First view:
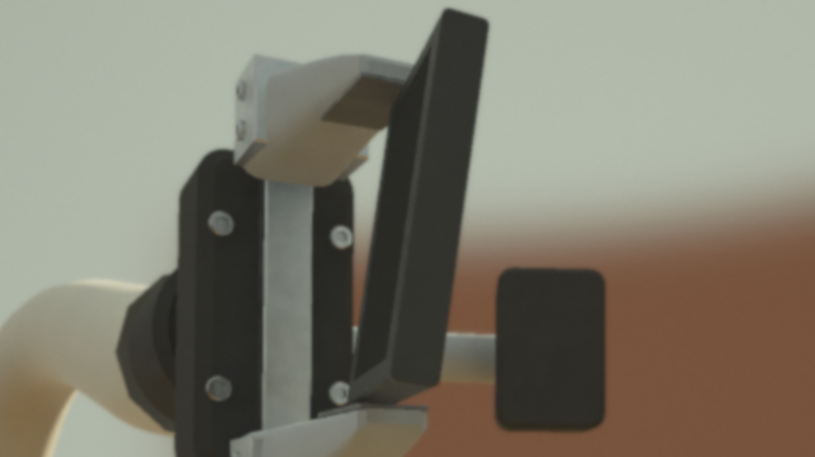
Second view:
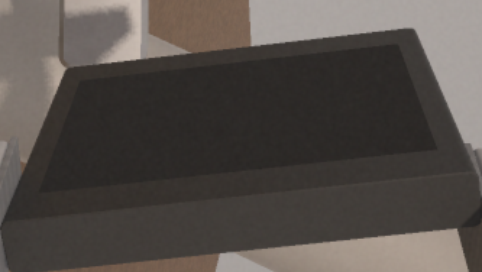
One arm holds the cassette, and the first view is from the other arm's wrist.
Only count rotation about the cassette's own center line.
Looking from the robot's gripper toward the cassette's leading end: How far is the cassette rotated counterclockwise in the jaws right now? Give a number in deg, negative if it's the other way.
8
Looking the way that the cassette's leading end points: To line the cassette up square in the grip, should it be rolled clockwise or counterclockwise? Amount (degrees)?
8 degrees clockwise
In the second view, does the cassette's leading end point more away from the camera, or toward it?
Away
